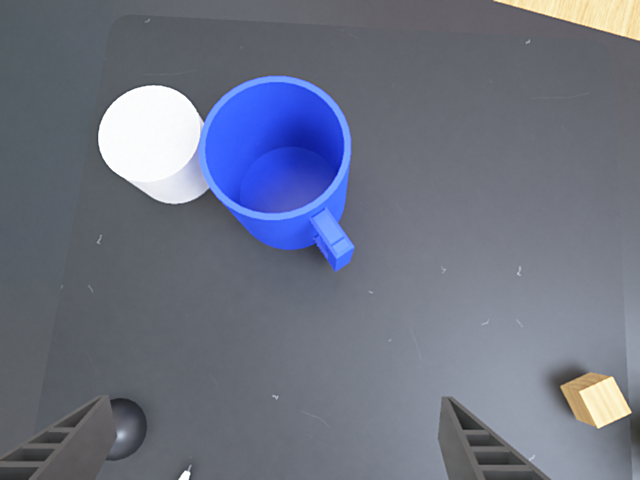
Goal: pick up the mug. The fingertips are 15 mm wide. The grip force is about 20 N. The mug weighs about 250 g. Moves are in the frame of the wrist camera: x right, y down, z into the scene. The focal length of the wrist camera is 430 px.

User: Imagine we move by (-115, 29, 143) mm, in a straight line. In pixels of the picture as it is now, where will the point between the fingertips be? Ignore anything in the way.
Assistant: (115, 369)

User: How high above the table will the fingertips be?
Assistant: 42 mm

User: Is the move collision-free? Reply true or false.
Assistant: true
